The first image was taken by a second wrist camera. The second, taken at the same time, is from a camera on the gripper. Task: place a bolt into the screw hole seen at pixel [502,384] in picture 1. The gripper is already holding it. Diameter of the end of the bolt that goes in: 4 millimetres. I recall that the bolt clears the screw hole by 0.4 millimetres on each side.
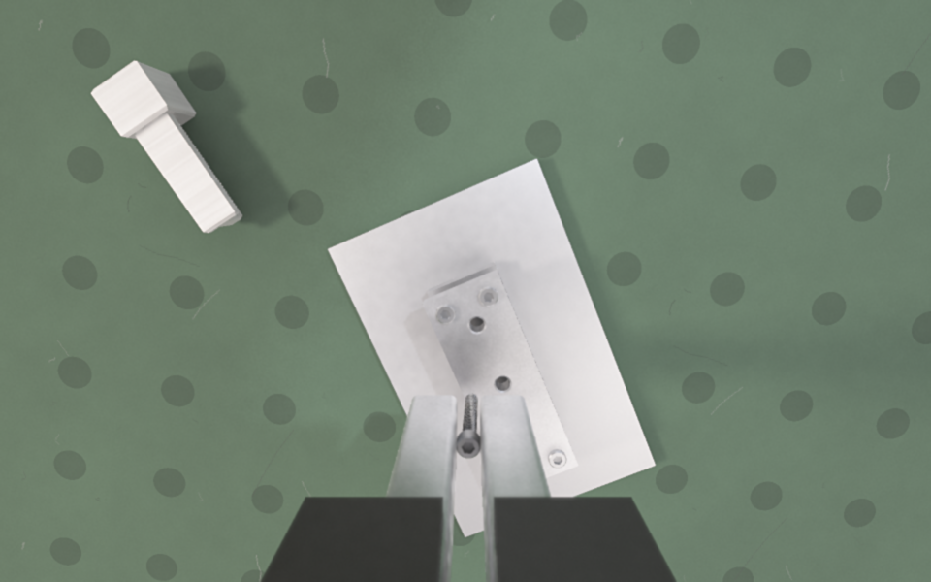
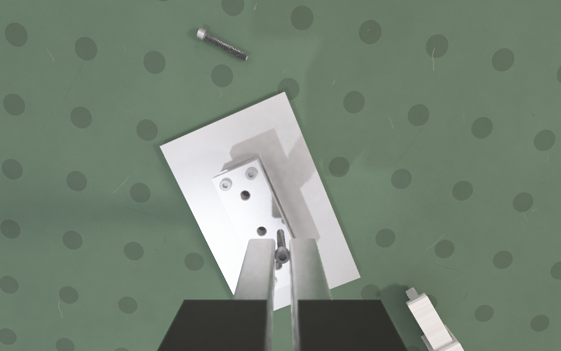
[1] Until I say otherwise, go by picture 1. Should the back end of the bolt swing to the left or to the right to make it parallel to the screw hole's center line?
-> right

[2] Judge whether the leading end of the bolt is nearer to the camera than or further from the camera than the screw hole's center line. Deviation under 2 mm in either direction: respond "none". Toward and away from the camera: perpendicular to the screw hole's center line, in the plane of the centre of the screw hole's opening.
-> none

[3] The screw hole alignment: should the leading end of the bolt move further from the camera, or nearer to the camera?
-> nearer

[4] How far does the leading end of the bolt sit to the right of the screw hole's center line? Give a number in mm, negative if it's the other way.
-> -10

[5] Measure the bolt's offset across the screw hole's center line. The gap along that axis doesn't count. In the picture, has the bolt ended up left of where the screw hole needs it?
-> Yes
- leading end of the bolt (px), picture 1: (471, 399)
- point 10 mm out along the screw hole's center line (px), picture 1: (505, 396)
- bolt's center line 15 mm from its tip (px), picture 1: (470, 421)
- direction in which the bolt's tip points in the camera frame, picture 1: [0.04, -0.21, 0.98]
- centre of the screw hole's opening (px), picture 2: (261, 231)
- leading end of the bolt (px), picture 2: (280, 232)
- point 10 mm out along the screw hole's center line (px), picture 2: (260, 238)
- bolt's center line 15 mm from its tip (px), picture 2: (281, 243)
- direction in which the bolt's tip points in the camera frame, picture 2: [-0.04, -0.17, 0.99]
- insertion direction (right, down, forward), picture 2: [0.00, -0.19, 0.98]
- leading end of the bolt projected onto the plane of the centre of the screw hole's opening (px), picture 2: (280, 227)
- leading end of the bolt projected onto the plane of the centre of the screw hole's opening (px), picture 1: (471, 390)

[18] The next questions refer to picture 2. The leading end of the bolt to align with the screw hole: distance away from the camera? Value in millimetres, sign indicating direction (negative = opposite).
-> 3

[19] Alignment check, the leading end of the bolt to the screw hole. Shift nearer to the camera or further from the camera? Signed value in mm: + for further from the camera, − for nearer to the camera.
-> 3
